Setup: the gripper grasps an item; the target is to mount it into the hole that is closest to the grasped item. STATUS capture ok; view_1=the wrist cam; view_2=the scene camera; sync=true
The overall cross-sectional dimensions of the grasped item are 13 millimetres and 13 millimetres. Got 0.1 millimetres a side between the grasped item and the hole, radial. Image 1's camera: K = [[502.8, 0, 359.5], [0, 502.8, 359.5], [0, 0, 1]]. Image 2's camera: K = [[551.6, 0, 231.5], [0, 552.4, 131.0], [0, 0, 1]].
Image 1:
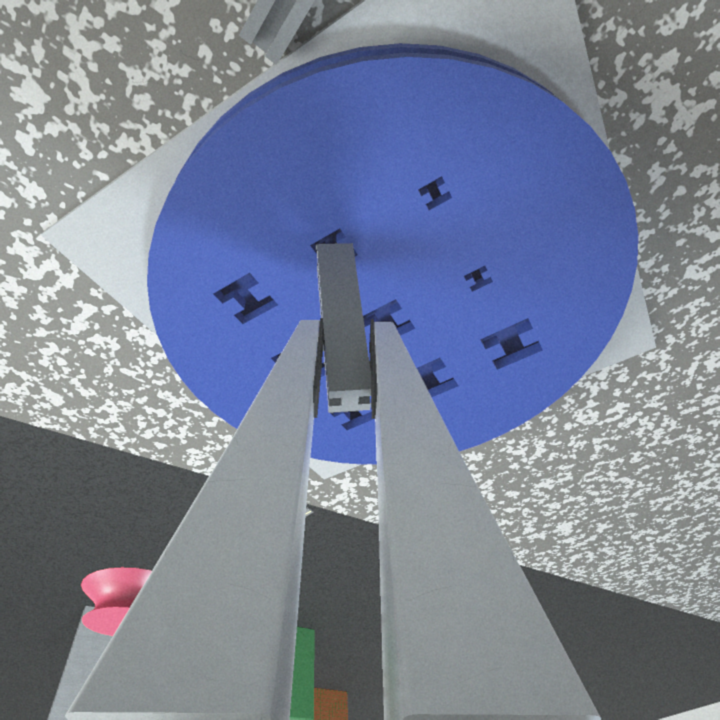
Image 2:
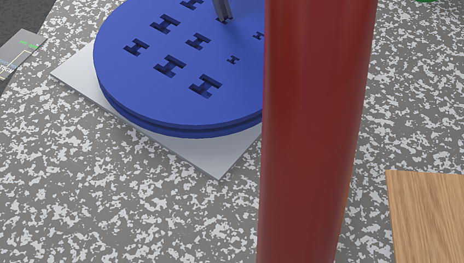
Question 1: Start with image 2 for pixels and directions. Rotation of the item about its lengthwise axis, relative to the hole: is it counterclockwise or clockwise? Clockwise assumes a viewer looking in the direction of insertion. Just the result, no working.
clockwise
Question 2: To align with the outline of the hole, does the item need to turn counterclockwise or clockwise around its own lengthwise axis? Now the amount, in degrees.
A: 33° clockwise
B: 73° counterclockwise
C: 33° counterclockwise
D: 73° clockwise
C
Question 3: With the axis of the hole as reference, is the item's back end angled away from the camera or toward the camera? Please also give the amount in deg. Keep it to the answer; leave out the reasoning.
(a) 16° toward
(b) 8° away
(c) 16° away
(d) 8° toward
d
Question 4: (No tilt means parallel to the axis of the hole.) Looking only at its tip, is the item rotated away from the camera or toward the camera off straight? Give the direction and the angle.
Away from the camera, 8°
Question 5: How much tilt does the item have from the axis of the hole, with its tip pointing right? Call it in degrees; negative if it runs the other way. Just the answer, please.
12
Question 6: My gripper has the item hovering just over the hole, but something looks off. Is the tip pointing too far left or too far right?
Too far right.
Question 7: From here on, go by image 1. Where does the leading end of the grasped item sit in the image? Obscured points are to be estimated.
(334, 256)
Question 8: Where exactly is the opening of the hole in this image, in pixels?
(334, 250)
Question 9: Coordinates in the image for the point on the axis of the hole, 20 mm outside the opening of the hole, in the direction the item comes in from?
(335, 279)
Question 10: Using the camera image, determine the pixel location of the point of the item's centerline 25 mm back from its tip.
(340, 309)
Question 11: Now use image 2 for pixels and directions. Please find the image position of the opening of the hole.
(224, 18)
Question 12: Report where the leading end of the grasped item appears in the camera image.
(224, 14)
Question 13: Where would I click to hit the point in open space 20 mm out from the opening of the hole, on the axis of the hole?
(224, 2)
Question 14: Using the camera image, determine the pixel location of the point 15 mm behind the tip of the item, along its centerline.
(221, 4)
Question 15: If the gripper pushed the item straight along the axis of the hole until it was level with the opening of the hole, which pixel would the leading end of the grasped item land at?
(224, 18)
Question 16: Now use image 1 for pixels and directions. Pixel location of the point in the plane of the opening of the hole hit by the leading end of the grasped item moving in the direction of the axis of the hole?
(334, 250)
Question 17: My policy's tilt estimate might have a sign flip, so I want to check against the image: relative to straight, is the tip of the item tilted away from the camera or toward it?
The tip is tilted toward the camera.
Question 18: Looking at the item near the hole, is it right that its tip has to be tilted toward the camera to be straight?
No
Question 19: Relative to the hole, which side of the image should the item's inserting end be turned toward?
Right
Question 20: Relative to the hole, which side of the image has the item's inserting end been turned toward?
Left
